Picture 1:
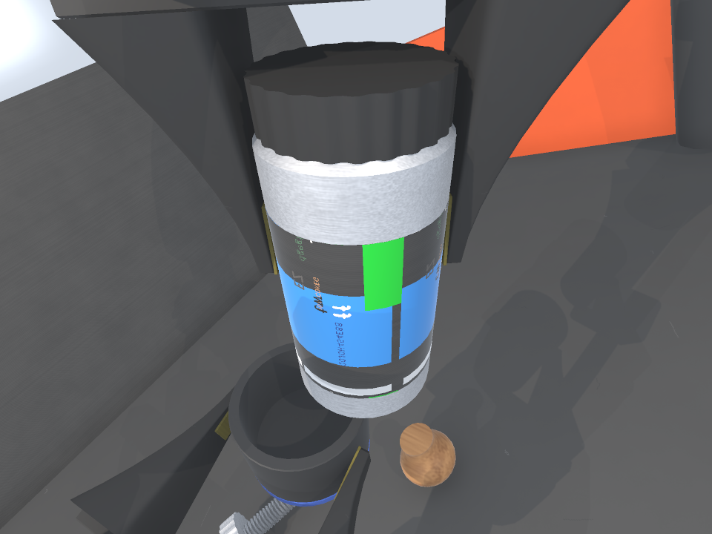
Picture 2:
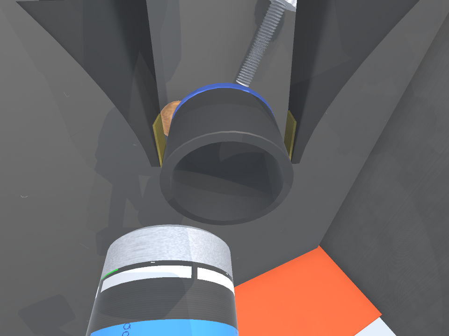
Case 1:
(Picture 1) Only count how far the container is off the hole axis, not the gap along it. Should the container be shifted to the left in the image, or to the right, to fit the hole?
It should be shifted to the left.

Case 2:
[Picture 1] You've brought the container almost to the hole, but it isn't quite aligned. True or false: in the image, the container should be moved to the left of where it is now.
True

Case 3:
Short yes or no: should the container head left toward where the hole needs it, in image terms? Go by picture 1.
Yes

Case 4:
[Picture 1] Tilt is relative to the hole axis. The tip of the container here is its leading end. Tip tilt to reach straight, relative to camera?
4° away from the camera.
